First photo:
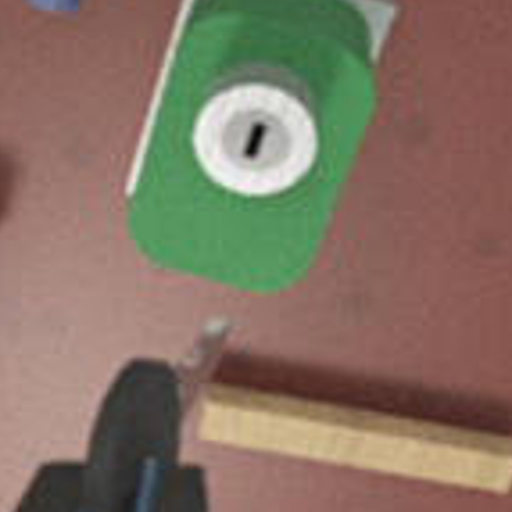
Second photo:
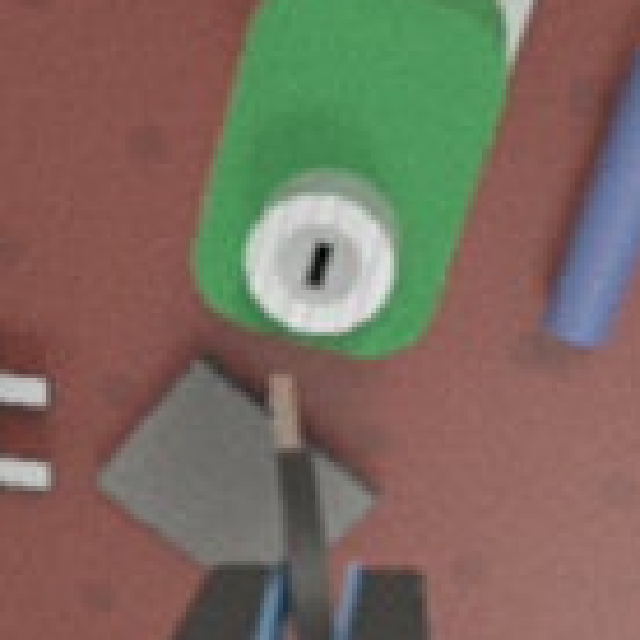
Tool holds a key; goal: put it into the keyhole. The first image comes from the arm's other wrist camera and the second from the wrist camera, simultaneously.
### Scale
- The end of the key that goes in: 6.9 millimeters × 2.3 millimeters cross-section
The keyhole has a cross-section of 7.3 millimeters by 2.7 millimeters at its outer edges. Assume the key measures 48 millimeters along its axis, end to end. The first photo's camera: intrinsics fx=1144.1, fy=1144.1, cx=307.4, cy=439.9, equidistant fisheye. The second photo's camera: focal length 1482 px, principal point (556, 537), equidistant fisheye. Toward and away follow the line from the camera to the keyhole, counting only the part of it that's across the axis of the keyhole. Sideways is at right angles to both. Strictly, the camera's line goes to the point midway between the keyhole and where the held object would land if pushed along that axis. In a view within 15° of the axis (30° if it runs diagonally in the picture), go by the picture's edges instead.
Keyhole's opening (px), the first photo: (255, 140)
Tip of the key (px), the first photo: (219, 325)
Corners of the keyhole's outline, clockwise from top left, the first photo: (253, 120), (268, 125), (256, 160), (241, 155)
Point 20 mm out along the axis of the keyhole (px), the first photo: (247, 193)
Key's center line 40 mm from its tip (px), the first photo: (122, 489)
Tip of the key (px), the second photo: (280, 387)
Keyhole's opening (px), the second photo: (318, 265)
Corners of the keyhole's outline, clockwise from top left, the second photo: (316, 239), (334, 245), (321, 290), (303, 285)
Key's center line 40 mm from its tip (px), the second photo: (312, 622)
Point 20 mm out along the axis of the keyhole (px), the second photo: (300, 323)
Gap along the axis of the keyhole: 50.0 mm
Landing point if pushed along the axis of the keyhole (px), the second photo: (330, 227)
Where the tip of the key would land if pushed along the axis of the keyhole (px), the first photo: (244, 168)
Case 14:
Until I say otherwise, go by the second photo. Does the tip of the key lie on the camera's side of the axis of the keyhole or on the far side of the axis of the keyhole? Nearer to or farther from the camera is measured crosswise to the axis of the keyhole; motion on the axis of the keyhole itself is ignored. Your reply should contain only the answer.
Camera's side
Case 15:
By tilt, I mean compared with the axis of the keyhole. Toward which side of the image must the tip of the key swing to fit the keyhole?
Right
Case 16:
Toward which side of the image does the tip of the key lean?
Left
